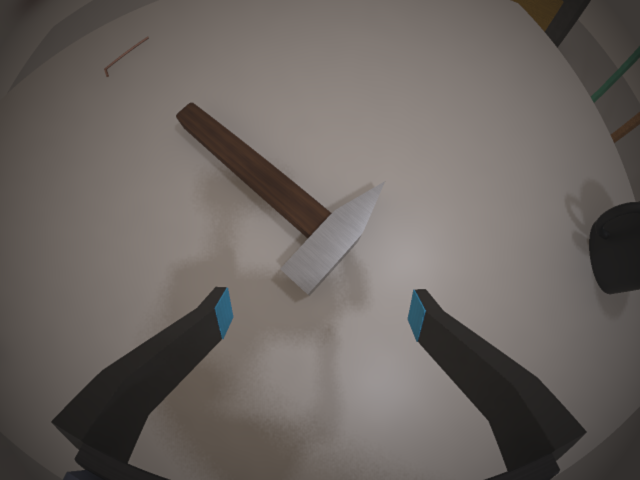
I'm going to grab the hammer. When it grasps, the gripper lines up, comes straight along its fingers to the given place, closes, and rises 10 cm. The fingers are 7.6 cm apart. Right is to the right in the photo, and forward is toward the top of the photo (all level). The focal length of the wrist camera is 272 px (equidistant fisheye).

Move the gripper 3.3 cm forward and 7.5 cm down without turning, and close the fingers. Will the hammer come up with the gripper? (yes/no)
yes

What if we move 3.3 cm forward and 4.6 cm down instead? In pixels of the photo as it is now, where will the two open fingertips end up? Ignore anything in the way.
(258, 248) and (384, 250)

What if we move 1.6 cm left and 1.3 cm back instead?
(196, 329) and (372, 336)

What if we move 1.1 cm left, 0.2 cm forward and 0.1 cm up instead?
(206, 295) and (385, 300)

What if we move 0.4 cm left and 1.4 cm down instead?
(233, 303) and (393, 306)

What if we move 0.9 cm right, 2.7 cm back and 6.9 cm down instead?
(277, 344) and (391, 344)

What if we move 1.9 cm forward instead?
(232, 259) and (408, 261)

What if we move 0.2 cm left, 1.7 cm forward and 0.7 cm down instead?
(234, 266) and (400, 268)

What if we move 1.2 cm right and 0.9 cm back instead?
(257, 325) and (436, 323)
